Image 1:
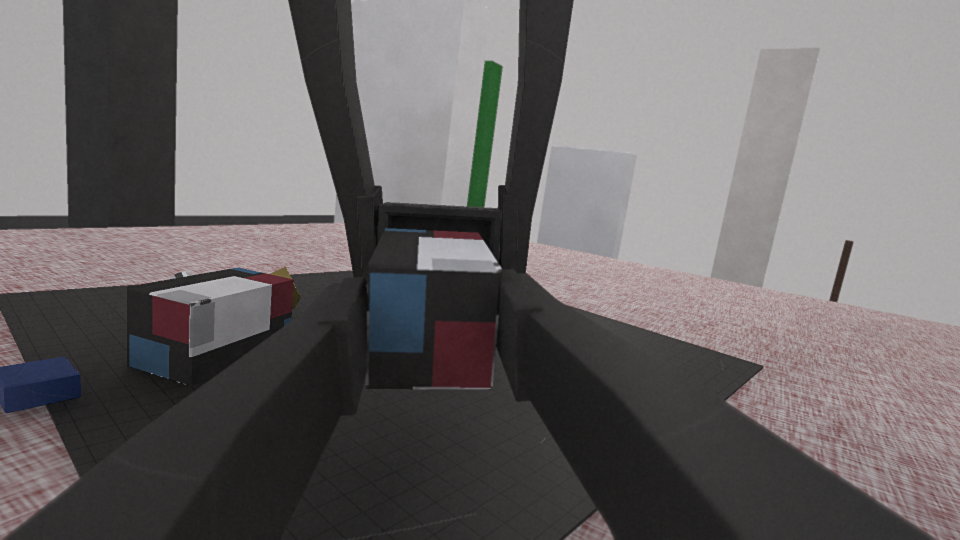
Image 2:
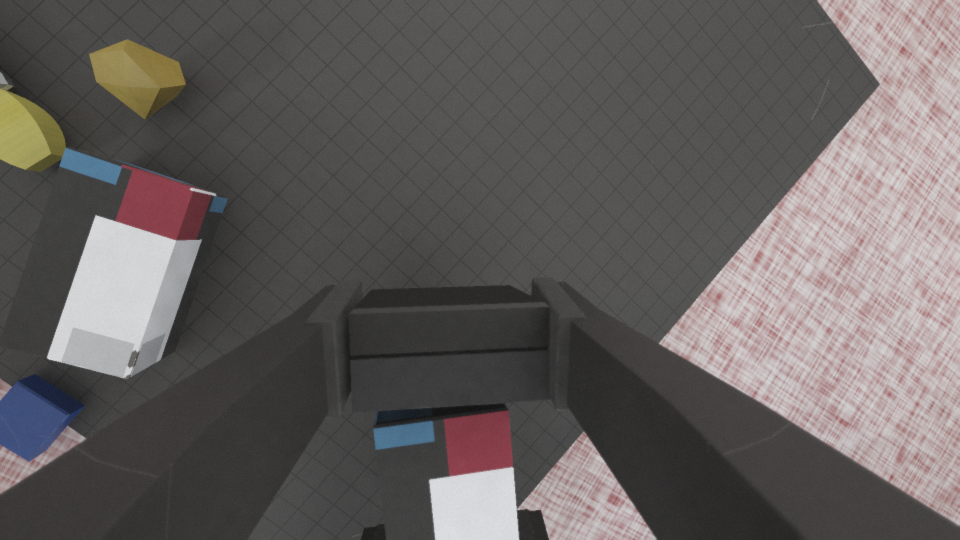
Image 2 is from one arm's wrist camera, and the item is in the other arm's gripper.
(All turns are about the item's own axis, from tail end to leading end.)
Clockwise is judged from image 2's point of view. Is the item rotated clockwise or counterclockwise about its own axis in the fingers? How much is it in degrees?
counterclockwise, 5°
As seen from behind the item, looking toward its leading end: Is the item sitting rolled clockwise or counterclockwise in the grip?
clockwise
